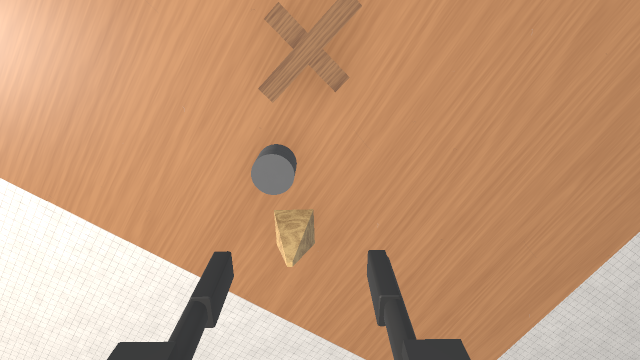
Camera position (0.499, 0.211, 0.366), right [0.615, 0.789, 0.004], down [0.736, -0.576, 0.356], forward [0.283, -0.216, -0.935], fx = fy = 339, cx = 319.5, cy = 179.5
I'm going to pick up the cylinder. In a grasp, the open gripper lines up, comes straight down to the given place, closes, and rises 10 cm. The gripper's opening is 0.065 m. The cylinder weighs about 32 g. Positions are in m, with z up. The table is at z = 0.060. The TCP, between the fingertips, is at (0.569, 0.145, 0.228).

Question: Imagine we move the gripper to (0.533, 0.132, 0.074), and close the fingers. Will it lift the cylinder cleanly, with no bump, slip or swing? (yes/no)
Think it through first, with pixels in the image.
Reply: Open fingertips: (234, 142) and (307, 142)
Their height above the table: 0.014 m
Way in: clear.
The fingers overlap it by 0.019 m from their tips.
They only catch its edge, so the first finger pushes it aside.
Answer: no
